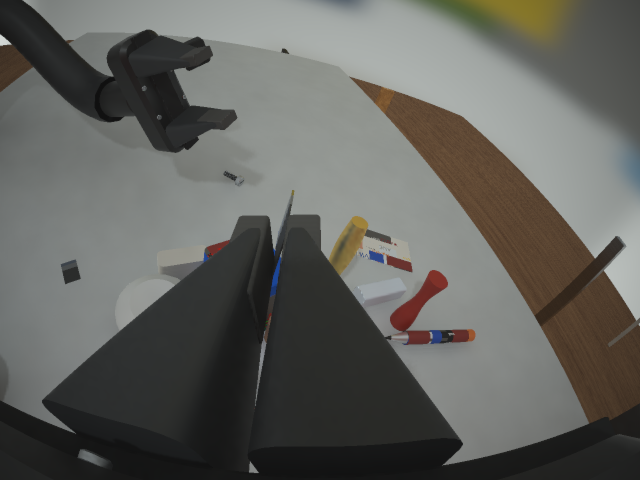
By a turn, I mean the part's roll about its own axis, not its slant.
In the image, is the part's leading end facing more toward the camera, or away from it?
Away
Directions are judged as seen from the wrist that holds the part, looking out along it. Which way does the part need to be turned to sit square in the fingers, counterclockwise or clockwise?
Counterclockwise
